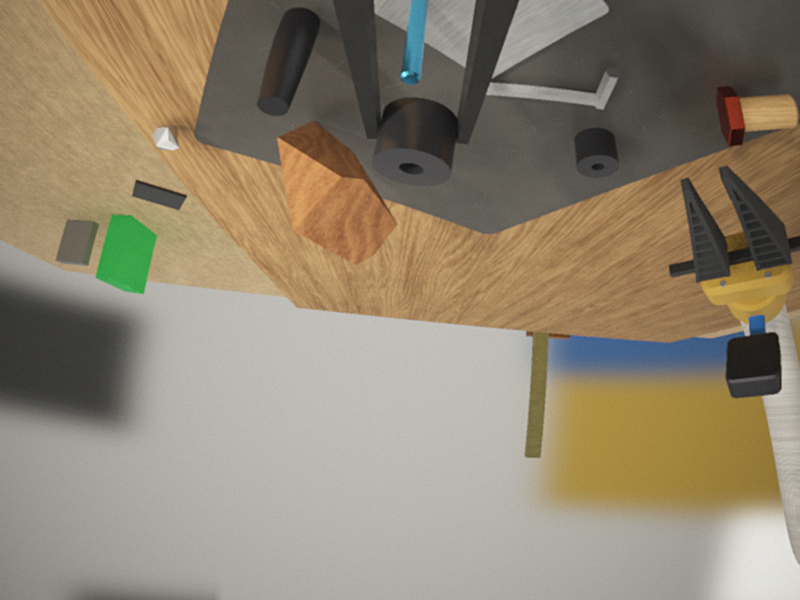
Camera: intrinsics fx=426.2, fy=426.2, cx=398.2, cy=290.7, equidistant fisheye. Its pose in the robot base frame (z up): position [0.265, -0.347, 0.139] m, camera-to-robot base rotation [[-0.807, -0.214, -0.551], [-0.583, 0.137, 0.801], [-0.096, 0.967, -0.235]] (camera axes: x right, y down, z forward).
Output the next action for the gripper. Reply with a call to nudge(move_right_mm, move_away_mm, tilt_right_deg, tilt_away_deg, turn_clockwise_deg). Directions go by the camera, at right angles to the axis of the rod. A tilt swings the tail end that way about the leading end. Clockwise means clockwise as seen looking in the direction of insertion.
nudge(-5.4, -4.5, 4, -4, 0)
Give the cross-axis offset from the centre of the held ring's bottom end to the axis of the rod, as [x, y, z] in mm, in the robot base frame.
[7.0, -0.7, 0.0]
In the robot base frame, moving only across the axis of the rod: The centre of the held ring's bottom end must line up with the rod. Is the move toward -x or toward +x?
+x
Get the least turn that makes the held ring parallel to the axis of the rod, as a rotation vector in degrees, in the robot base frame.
[6, -1, 0]
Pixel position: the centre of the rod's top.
(410, 79)
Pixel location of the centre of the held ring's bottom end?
(420, 119)
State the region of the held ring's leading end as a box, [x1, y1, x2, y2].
[383, 96, 458, 138]
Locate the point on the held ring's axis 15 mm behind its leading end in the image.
(414, 152)
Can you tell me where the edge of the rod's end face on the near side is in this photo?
(410, 74)
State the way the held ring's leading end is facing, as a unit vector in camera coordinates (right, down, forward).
[0.17, -0.97, 0.17]
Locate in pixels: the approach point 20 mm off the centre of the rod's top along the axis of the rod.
(405, 119)
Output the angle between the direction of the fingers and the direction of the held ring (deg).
95
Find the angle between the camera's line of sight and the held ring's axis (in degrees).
57
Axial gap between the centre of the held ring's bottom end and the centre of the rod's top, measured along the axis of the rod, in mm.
15.8 mm
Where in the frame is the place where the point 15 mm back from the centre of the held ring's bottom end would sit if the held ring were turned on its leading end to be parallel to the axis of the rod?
(417, 151)
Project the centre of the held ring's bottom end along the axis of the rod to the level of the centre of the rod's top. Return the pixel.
(423, 88)
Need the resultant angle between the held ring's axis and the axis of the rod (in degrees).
6
